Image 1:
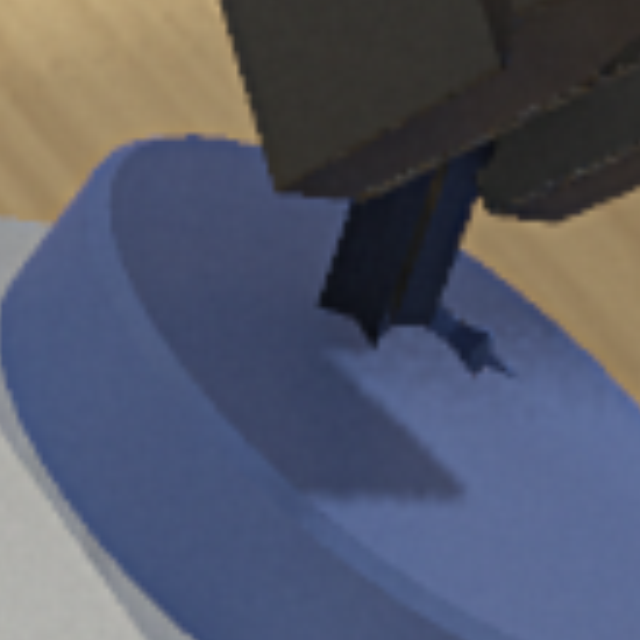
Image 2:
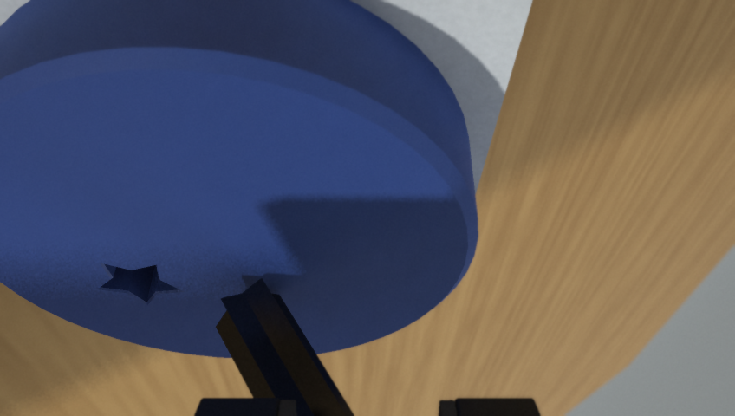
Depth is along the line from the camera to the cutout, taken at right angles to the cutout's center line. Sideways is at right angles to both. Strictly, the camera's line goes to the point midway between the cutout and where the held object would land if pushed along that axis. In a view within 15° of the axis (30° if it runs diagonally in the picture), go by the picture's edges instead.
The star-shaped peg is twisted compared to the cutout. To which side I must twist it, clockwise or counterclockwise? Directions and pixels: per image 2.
Clockwise
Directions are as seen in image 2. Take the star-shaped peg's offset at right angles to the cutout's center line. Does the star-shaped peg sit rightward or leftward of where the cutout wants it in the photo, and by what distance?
Rightward, 14.0 mm
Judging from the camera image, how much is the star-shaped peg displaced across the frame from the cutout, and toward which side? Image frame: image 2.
14.0 mm toward the right
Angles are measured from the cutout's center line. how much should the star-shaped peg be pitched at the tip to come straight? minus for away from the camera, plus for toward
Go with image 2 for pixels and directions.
+13°
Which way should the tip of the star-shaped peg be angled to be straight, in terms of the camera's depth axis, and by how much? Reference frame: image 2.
Toward the camera, 13°
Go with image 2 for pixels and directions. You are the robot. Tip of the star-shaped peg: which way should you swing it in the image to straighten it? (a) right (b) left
a
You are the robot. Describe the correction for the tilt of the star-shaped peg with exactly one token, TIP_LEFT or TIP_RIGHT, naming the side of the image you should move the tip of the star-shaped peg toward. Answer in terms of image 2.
TIP_RIGHT
